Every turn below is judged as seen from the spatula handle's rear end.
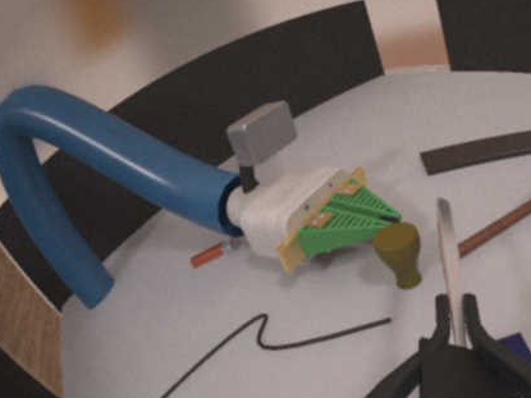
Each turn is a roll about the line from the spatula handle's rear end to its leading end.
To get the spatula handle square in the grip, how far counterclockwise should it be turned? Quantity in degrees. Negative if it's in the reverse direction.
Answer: 22.9
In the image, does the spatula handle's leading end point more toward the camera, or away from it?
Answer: Away
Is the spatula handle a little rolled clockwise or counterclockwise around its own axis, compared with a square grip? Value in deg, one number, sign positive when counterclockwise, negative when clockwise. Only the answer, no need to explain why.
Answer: -22.9
